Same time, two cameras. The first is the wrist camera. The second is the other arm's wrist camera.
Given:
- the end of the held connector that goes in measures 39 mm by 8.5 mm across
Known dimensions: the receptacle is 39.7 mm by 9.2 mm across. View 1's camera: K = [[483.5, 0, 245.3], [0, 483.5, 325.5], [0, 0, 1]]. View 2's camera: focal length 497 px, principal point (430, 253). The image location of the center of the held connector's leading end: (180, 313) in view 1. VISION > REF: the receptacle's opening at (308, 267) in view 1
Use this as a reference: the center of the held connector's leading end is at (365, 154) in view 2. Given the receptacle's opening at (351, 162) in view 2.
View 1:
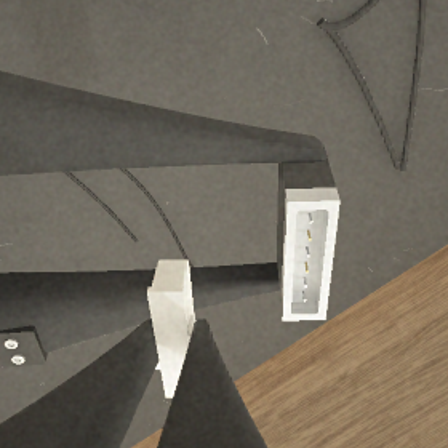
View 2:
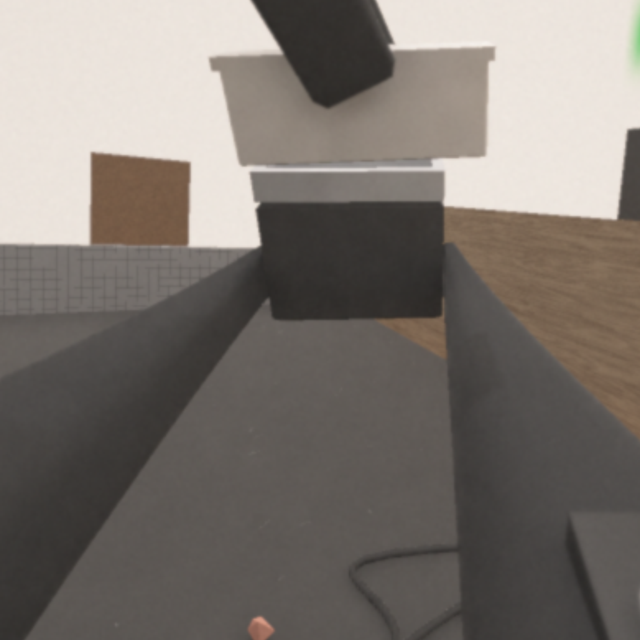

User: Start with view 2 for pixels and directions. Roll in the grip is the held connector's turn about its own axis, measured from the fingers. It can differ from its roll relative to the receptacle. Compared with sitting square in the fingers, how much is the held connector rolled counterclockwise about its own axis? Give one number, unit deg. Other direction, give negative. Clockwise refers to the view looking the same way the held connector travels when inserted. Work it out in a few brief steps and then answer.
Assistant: Across its leading end, its midline runs from (246, 159) to (484, 150)
Square in the fingers, that would run from (246, 159) to (484, 150)
So it's rolled about 0°
=> 0
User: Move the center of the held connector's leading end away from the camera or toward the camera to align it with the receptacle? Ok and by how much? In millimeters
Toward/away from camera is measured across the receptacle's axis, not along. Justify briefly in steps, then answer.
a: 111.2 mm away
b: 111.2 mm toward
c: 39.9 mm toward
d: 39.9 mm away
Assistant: View 2: leading end at (365, 154), receptacle at (351, 162)
View 1: leading end at (180, 313), receptacle at (308, 267)
Let g be the gap along the axis, d the offset away from view 2's camera, and s the offset to the right in view 2
s ≈ 2.9 mm
In view 2 it looks 1.2 mm out along the axis: 0.97 g + 0.26 d = 1.2
In view 1 it looks -40.2 mm across the axis (right is positive): 1.0 d - 0.09 s = -40.2
Solving: g = 11.9 mm, d = -39.9 mm
=> d
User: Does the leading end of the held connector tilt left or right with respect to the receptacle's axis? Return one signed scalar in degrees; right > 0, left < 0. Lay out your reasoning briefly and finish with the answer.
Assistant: Leading end at (365, 154)
10 mm back along its center line: (359, 91)
If it were straight, that would be at (362, 90)
The difference has a component of 2.6 px left
At about 6.52 px/mm, that's 2.6 / 6.52 = 0.4 mm
Its tail end leans asin(0.4 / 10) = 2° that way, so its leading end points right
=> 2
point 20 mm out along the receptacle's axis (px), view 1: (315, 309)
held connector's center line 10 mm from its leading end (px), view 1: (176, 335)
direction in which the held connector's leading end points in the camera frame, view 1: [0.02, -0.66, 0.75]
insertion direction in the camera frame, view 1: [-0.01, -0.69, 0.72]
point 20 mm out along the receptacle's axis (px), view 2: (345, 76)
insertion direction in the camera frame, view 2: [0.00, 0.90, 0.43]
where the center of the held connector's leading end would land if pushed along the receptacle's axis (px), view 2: (369, 223)
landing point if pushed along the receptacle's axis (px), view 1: (183, 287)
